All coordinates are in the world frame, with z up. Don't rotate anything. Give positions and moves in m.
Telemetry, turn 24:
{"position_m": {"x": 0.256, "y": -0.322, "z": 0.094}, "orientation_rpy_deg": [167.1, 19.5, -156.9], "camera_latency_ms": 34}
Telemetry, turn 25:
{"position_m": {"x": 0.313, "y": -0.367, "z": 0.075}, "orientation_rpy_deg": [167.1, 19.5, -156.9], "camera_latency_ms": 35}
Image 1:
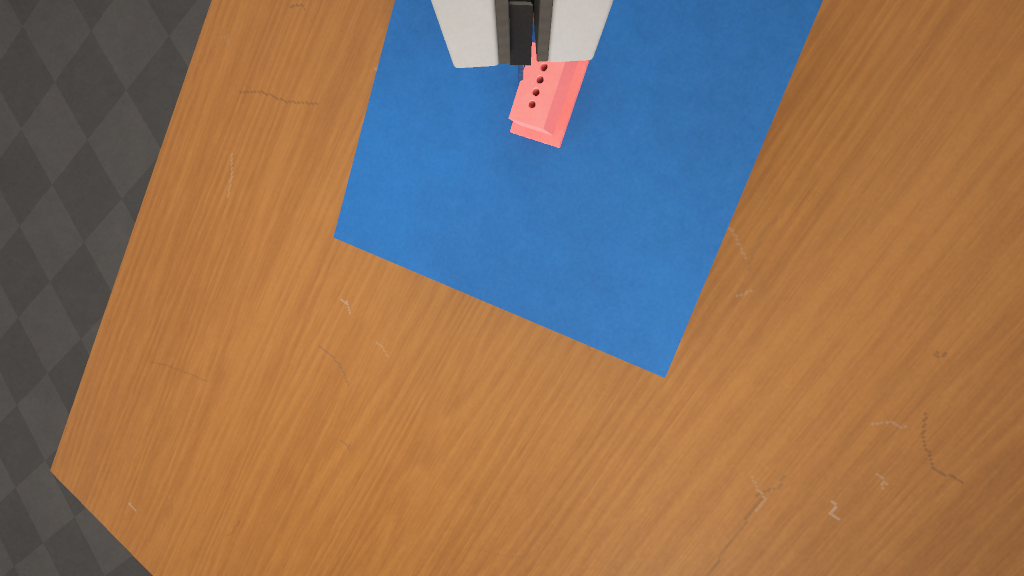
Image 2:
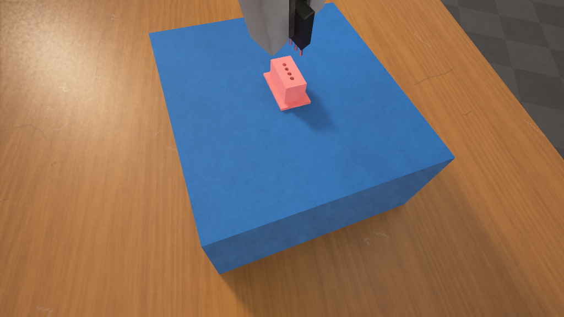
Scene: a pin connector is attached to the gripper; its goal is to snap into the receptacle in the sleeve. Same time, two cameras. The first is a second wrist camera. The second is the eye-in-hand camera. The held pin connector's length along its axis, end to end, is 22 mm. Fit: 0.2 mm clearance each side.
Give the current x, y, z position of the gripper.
{"x": 0.313, "y": -0.367, "z": 0.075}

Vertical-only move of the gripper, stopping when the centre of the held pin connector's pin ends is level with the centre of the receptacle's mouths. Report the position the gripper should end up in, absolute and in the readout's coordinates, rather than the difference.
{"x": 0.313, "y": -0.367, "z": 0.063}

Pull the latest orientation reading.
[167.1, 19.5, -156.9]
